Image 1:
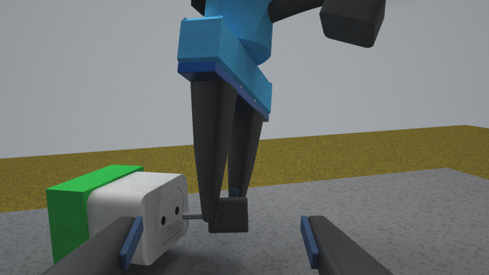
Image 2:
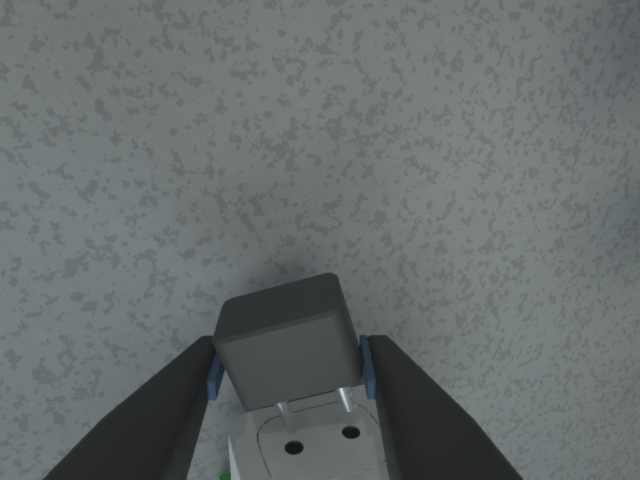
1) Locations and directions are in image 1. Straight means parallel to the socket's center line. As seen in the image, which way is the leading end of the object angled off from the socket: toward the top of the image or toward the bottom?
bottom

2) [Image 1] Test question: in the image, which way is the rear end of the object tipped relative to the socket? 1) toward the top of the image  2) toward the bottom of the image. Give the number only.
1

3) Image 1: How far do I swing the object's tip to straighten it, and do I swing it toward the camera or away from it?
16°, away from the camera

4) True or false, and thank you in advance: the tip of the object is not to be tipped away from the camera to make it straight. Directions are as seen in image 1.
False

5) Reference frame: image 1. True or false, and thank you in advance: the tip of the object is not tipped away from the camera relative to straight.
True

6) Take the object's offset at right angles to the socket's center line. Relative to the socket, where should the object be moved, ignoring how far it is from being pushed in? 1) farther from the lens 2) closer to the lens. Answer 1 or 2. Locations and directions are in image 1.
2

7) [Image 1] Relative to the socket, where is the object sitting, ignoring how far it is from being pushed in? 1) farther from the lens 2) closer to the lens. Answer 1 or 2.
1

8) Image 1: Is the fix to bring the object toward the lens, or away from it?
Toward the lens, 1.2 mm.
